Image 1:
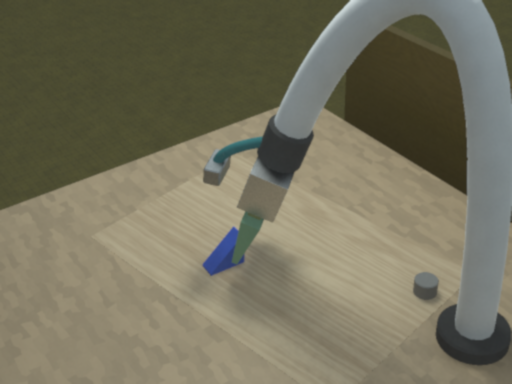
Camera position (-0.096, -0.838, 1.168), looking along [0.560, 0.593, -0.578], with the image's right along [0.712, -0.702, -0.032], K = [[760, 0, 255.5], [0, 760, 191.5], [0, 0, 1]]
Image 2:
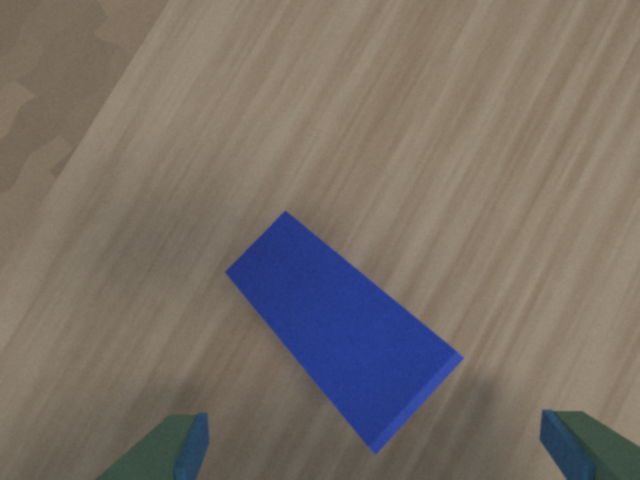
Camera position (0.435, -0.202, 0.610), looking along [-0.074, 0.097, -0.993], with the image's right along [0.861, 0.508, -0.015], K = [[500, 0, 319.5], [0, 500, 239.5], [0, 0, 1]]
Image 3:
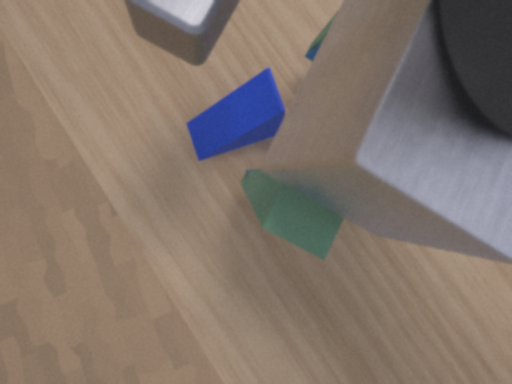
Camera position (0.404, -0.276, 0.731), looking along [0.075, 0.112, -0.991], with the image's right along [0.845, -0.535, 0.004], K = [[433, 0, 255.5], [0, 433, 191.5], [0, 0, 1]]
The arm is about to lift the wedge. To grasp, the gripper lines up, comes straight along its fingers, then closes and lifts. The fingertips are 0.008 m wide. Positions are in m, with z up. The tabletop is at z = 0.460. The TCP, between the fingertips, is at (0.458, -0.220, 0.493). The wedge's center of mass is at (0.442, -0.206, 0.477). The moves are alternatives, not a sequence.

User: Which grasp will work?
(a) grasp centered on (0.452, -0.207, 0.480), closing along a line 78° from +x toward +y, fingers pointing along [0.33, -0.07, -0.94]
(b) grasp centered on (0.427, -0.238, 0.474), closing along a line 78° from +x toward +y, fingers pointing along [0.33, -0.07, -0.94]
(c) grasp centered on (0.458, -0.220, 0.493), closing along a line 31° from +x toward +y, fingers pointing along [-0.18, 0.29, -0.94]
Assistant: (a)

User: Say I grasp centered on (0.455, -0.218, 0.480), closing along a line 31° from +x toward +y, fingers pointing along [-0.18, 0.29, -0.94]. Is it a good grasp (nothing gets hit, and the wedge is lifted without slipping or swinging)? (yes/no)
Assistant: no

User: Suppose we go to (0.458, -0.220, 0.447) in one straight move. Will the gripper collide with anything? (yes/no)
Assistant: yes
